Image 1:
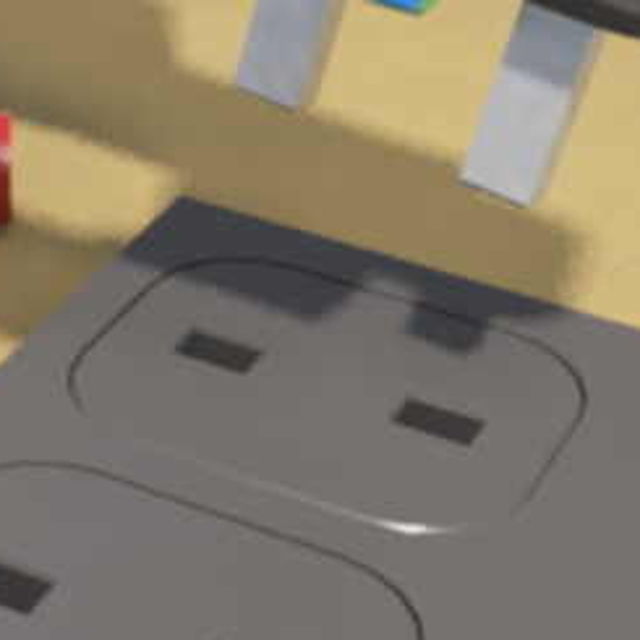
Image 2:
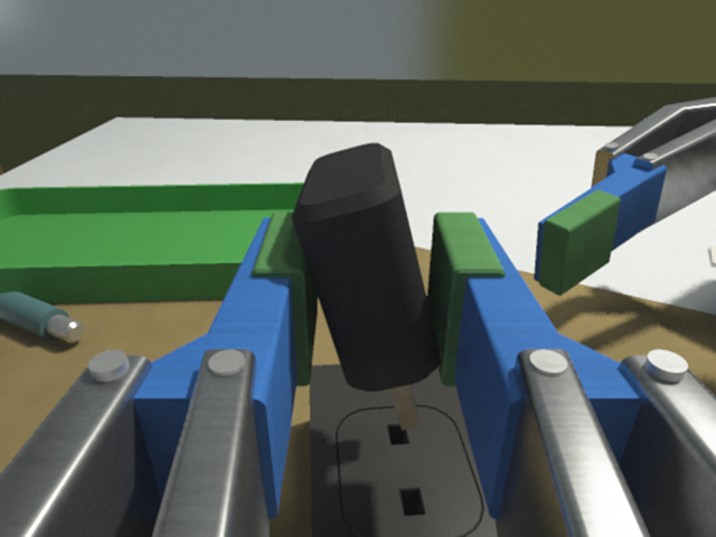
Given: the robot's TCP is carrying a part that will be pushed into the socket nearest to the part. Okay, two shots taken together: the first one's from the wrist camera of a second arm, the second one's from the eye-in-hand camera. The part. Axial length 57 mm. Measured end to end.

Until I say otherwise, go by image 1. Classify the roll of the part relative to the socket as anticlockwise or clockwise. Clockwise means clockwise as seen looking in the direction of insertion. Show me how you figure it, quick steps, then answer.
Across its lower end, its midline runs from [241, 86] to [534, 207]
Matched to the socket, that would run from [235, 88] to [539, 205]
So it's rolled about 5° clockwise
Answer: Clockwise
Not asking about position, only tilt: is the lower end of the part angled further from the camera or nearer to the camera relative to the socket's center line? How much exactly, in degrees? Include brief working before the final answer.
If it were straight, the part would be seen about 63° from end-on
It's seen about 75° from end-on
Its tail end leans 75 - 63 = 12° further from the camera, so its lower end points nearer to the camera
Answer: 12° nearer
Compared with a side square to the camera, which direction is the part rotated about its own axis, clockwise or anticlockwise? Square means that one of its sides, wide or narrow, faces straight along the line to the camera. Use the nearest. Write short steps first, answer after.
Across its lower end, its midline runs from [241, 86] to [534, 207]
Square to the camera, that would run from [224, 95] to [545, 195]
So it's rolled about 20° clockwise
Answer: Clockwise
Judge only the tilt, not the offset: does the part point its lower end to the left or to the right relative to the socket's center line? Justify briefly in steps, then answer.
Lower end at [383, 145]
10 mm back along its center line: [422, 29]
If it were straight, that would be at [399, 33]
The difference has a component of 22.1 px to the right
At about 12.34 px/mm, that's 22.1 / 12.34 = 1.8 mm
Its tail end leans asin(1.8 / 10) = 10° that way, so its lower end points to the left
Answer: Left
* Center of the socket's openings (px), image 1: [327, 383]
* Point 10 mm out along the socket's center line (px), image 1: [339, 289]
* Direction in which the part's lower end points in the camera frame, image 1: [-0.24, 0.84, 0.49]
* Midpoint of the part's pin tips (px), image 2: [406, 390]
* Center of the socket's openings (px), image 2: [404, 465]
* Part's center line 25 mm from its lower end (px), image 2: [382, 303]
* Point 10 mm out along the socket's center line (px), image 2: [406, 438]
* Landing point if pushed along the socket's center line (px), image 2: [401, 459]
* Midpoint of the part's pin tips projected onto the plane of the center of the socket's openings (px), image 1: [348, 387]
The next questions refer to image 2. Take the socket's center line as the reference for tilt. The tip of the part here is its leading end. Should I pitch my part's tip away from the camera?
Yes.
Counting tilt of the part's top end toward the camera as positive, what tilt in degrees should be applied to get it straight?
3°
